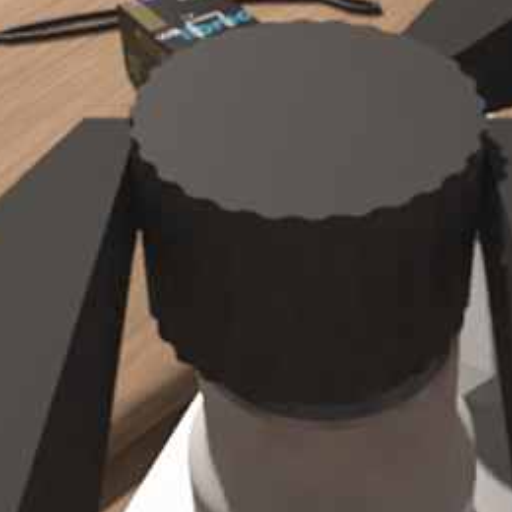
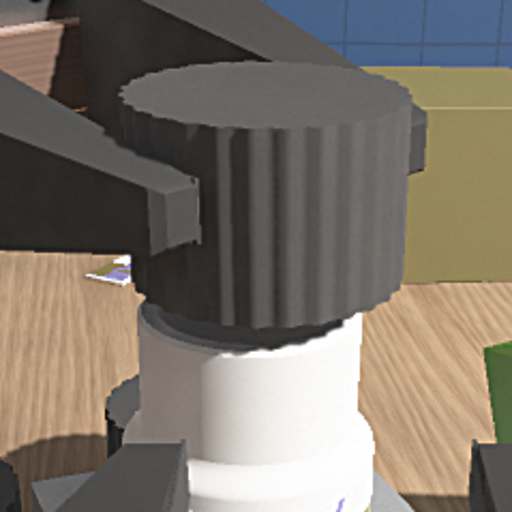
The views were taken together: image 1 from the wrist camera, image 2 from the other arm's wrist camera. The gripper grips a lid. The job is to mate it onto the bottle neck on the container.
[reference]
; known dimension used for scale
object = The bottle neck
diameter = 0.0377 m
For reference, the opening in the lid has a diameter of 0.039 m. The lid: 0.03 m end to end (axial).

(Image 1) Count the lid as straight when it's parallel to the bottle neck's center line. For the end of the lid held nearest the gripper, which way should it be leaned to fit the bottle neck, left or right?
left
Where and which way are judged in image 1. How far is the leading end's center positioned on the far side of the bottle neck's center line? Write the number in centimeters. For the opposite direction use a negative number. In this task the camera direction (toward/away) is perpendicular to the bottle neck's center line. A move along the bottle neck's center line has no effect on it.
0.18
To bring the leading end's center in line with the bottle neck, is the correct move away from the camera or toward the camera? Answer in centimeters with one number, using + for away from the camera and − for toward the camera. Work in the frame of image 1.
-0.18
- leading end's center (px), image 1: (308, 283)
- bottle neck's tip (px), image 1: (326, 322)
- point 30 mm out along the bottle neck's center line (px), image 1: (320, 150)
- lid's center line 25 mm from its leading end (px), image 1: (308, 137)
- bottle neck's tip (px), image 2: (250, 308)
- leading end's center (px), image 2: (267, 273)
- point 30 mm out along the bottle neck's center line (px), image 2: (251, 127)
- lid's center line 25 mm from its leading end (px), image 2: (266, 122)
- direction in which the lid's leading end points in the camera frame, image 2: [-0.02, 0.87, 0.49]
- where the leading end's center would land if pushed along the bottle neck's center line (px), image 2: (267, 307)
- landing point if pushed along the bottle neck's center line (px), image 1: (310, 314)
